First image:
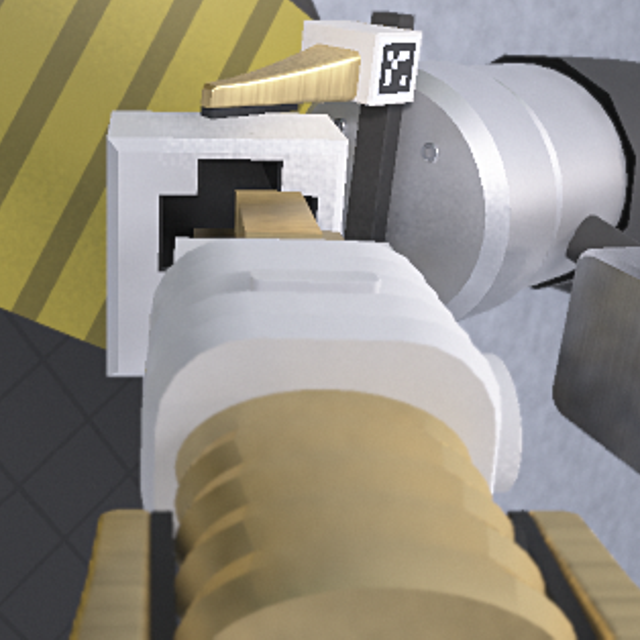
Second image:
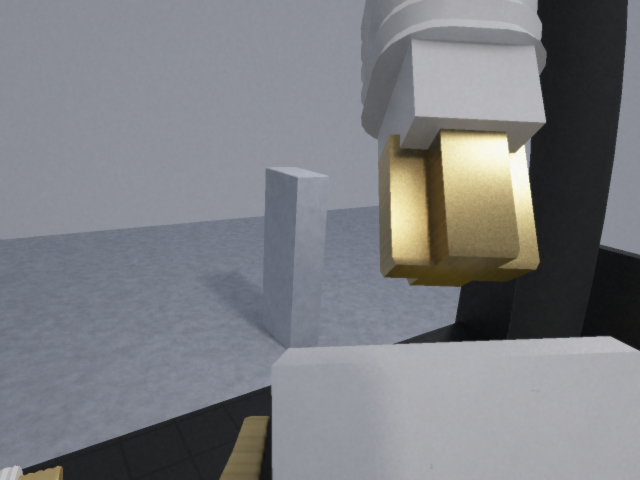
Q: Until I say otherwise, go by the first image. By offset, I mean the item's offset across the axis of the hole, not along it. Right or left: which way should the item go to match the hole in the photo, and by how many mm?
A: Left, 3.8 mm

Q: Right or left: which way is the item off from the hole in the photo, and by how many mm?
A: Right, 3.8 mm

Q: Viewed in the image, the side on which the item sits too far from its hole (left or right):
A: Right

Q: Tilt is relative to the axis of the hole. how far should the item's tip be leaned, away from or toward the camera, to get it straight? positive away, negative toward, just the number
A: -4°

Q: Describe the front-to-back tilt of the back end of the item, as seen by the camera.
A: Leaning toward the camera
